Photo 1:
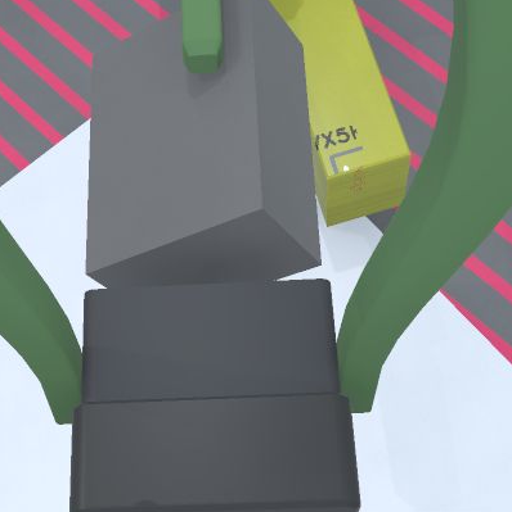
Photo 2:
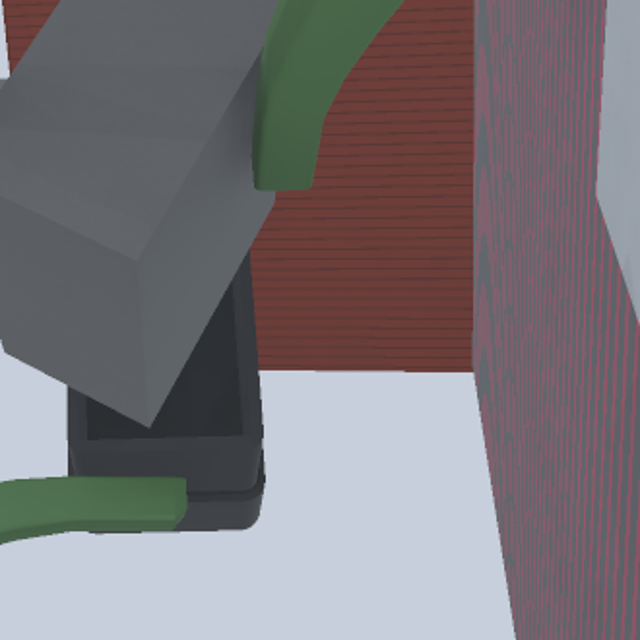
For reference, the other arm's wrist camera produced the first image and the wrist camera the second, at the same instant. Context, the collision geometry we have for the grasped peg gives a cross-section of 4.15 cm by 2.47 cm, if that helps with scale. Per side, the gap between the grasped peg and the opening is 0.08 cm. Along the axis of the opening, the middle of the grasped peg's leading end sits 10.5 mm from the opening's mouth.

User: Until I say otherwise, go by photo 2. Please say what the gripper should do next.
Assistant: Roll the grasped peg 30° counterclockwise, as seen from its rear end. Shift the grasped peg 2.5 mm right and 0.8 mm toward the camera. Then push it straight in.

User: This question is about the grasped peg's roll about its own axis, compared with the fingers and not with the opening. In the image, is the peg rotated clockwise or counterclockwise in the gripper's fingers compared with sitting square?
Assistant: clockwise

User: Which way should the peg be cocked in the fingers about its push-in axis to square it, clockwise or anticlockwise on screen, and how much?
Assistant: anticlockwise, 30°
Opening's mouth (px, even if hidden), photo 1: (208, 320)
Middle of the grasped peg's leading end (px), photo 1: (202, 269)
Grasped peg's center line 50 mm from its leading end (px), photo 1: (197, 78)
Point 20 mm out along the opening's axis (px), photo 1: (205, 236)
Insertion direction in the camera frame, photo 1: [0.01, 0.91, -0.41]
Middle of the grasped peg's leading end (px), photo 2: (142, 276)
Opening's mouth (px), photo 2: (159, 307)
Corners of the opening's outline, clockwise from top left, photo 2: (76, 191), (233, 185), (251, 435), (79, 440)
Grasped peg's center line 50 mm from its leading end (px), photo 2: (130, 109)
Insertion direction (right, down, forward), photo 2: [0.07, 0.48, 0.87]
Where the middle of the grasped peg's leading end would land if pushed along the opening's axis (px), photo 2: (143, 303)
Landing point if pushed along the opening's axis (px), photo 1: (204, 315)
